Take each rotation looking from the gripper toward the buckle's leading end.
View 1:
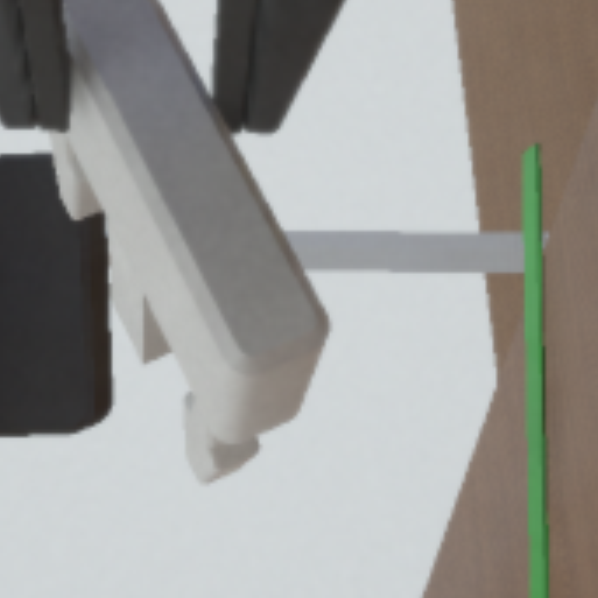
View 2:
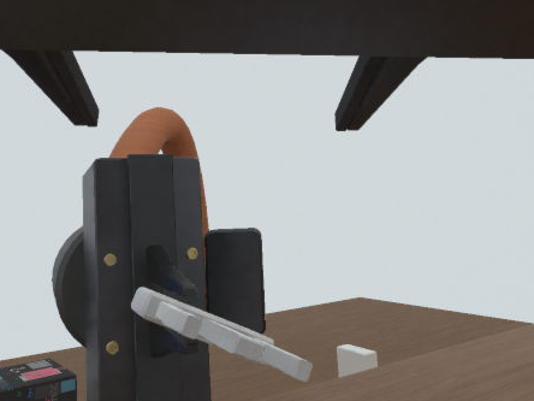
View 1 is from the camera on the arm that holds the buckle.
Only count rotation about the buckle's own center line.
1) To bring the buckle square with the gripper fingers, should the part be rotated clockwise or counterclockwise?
clockwise

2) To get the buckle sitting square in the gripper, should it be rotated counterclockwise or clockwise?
clockwise
